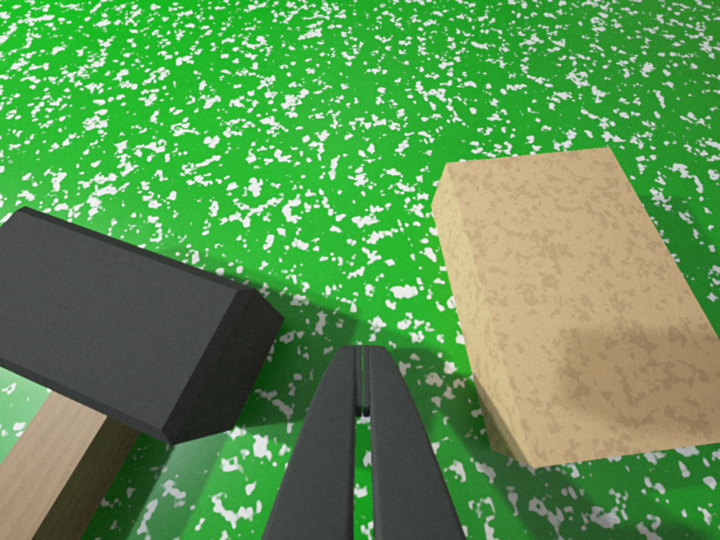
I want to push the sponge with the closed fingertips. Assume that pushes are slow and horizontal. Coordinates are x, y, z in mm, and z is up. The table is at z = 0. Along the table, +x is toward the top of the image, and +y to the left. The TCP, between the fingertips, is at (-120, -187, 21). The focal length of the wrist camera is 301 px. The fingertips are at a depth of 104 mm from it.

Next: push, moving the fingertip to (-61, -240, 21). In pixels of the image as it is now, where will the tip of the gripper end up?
(488, 205)

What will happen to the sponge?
It slides, and turns clockwise by about 25° (seen from above).

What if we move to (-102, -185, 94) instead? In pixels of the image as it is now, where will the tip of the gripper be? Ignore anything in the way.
(348, 151)

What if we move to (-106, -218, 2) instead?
(435, 323)
